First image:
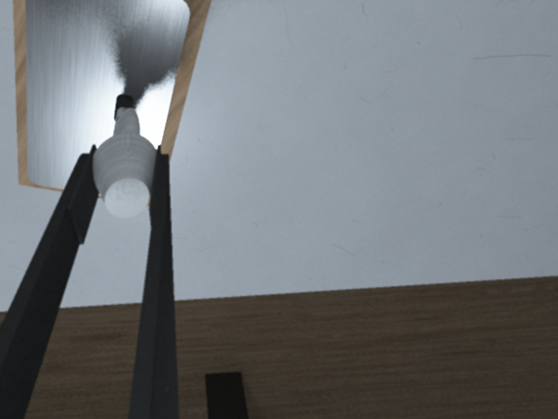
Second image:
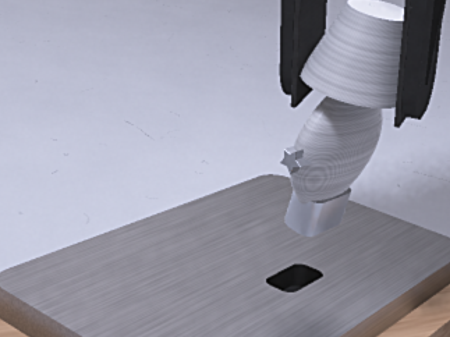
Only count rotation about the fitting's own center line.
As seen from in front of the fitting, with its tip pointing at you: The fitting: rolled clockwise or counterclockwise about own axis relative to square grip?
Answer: counterclockwise

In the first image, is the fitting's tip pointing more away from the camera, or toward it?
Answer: away

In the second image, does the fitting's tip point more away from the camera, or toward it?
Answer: away

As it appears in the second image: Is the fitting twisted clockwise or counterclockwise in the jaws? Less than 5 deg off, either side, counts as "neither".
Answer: clockwise

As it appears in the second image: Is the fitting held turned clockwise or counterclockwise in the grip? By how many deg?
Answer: clockwise, 16.0 deg
